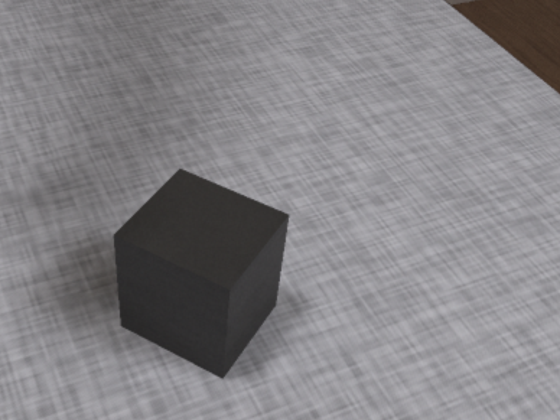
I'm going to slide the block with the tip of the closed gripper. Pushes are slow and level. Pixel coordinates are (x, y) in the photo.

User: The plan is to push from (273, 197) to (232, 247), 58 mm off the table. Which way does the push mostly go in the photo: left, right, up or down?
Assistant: down

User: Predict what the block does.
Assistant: It slides, and turns clockwise by about 20° (seen from above).
